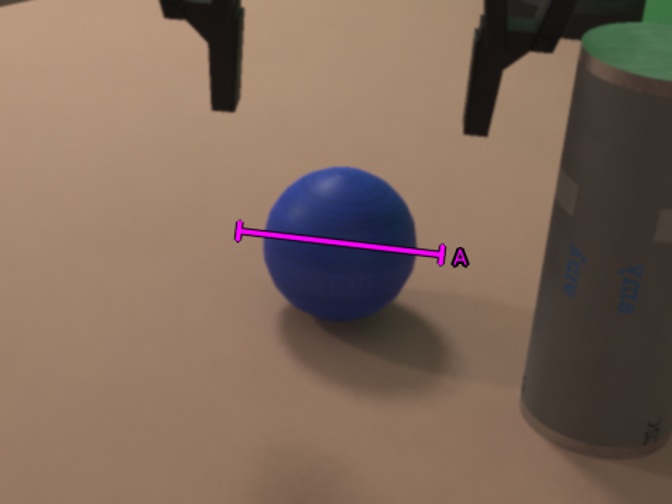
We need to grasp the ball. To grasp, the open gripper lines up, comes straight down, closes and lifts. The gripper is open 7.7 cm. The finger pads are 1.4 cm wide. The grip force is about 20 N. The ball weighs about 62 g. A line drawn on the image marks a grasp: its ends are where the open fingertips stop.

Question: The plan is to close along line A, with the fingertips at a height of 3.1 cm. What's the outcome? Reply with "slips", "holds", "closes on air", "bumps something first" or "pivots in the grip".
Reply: holds
